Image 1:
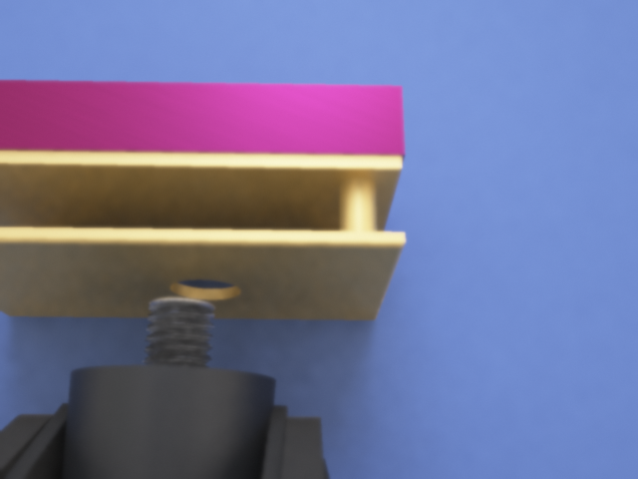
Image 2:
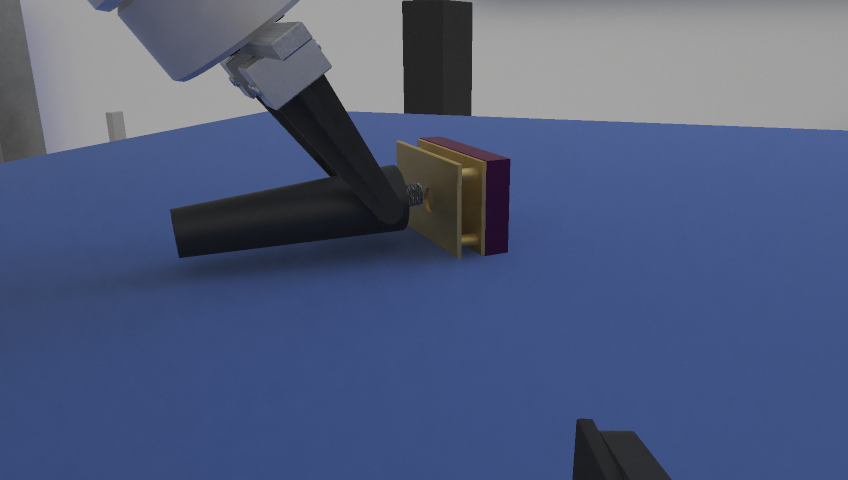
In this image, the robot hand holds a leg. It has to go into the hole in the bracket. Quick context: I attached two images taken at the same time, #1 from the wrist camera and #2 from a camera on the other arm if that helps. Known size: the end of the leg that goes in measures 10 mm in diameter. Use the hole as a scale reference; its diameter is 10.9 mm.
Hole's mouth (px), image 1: [205, 290]
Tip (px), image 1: [182, 303]
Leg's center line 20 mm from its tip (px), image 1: [170, 444]
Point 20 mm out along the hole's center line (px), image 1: [196, 423]
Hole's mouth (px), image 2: [428, 200]
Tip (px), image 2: [420, 193]
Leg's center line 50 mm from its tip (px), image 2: [308, 211]
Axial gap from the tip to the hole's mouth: 3 mm
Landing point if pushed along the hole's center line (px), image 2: [426, 193]
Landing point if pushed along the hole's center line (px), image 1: [184, 284]

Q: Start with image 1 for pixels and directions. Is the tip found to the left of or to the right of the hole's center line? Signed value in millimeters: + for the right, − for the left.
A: -3

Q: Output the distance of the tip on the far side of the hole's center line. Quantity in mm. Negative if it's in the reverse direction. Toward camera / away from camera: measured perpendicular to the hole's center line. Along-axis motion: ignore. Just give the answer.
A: -2

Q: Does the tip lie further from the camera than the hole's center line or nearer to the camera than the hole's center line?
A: Nearer

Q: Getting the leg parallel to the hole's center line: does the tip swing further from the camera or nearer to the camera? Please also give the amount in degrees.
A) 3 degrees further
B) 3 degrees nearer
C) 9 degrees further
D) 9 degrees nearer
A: A

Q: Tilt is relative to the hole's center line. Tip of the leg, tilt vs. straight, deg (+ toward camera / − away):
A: 3°
